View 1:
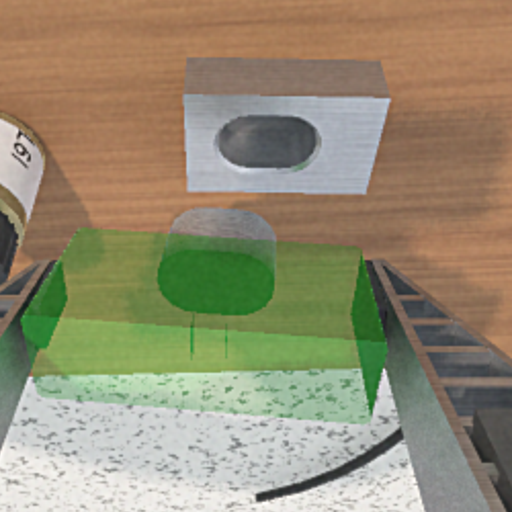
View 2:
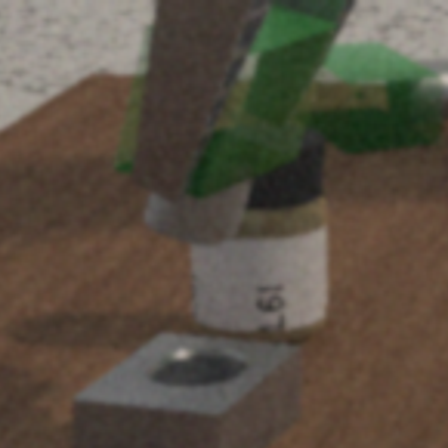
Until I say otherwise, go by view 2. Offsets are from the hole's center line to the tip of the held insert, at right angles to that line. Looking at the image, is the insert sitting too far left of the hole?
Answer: Yes
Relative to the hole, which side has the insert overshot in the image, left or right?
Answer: Left
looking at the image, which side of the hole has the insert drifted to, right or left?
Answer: left
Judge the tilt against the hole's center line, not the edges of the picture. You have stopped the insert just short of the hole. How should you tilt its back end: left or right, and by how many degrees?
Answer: Left, 15°
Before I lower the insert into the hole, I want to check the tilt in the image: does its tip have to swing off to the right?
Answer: Yes
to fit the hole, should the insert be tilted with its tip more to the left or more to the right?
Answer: right
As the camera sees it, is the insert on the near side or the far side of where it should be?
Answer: the far side
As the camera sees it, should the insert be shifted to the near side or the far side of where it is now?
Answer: the near side
